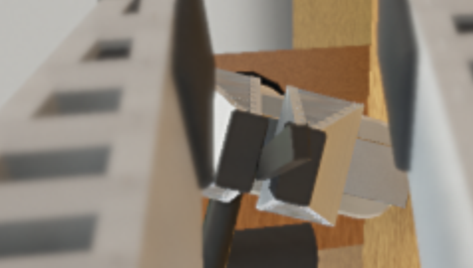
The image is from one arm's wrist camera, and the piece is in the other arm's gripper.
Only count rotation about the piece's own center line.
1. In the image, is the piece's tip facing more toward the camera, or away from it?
toward
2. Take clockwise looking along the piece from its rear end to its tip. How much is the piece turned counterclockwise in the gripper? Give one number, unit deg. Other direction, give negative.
-19
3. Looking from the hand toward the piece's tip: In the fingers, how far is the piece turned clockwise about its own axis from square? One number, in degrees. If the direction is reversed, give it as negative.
+19
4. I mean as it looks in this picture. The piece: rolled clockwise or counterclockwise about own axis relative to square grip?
counterclockwise
